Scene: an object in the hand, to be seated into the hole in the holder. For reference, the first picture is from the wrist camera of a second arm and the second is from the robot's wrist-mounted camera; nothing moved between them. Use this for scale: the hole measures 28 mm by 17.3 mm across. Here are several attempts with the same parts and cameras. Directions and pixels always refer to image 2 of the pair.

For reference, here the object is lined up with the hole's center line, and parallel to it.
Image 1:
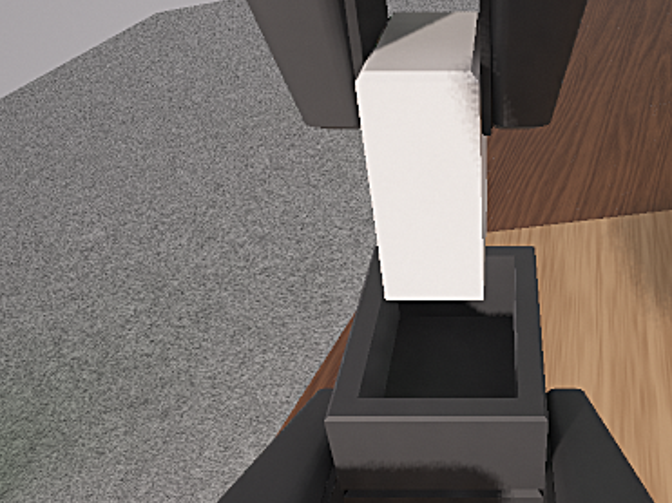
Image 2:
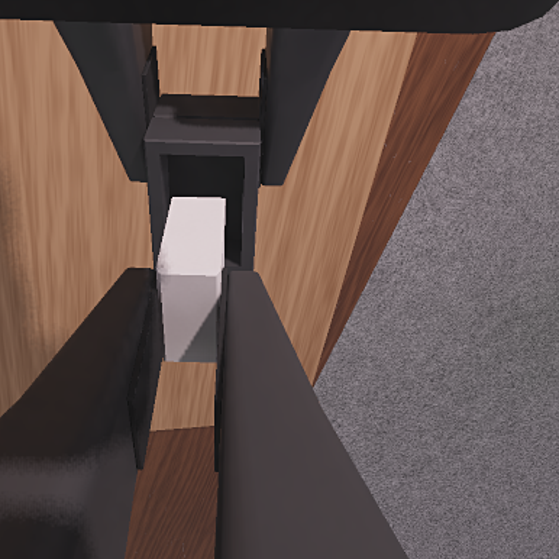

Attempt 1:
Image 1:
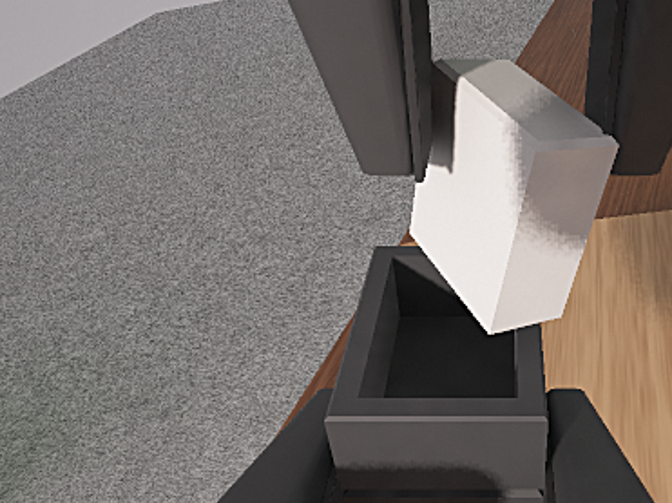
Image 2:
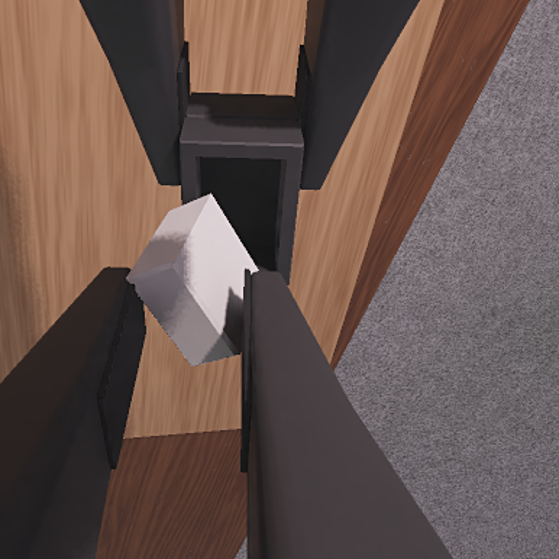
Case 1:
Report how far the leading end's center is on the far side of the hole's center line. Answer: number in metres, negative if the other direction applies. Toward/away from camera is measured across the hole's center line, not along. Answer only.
0.003

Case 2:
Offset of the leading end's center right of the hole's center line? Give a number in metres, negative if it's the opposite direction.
-0.004

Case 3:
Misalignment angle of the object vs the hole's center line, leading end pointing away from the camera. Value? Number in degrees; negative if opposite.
1

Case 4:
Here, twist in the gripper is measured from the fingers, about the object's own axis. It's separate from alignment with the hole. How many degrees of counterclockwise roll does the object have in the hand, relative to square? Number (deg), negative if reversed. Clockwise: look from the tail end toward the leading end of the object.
31

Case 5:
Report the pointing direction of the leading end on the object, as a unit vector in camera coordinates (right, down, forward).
[0.21, -0.53, 0.82]
